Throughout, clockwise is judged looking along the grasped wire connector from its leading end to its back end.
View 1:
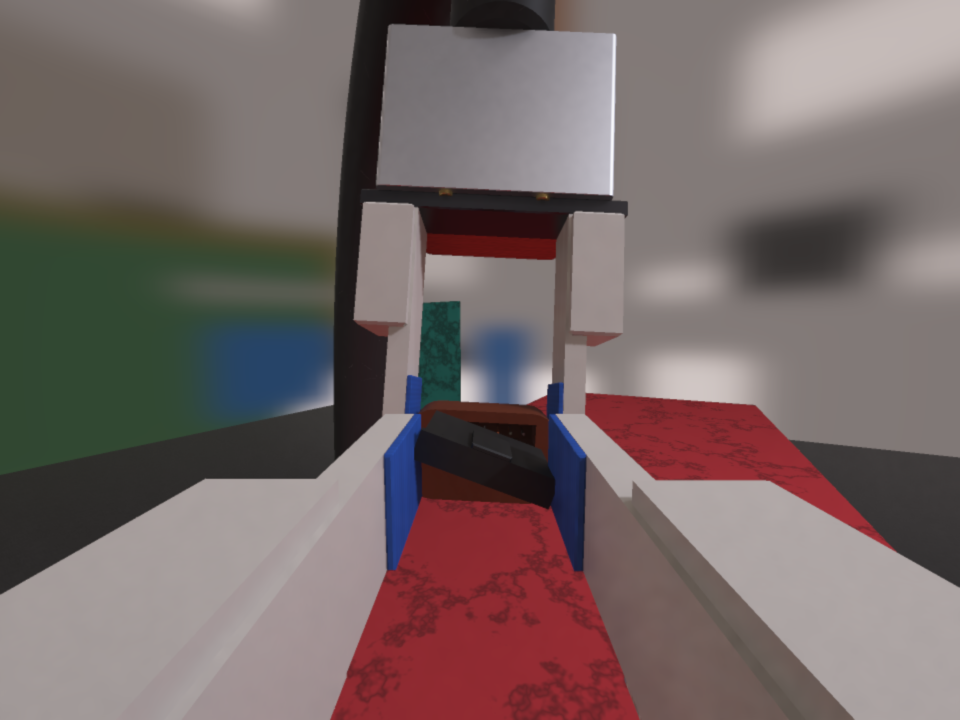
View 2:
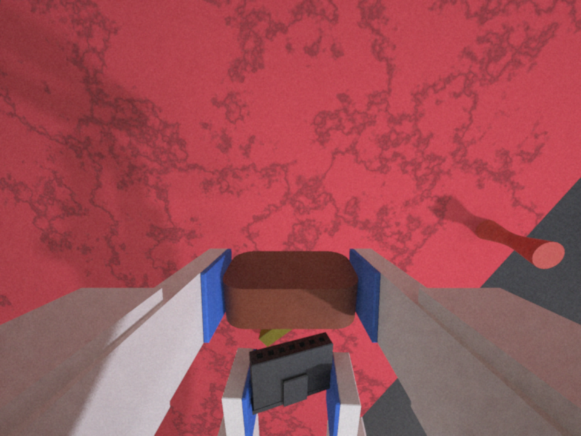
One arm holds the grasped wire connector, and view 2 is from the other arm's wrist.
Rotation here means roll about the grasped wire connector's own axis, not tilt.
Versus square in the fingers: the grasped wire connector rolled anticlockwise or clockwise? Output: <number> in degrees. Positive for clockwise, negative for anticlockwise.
-20.7
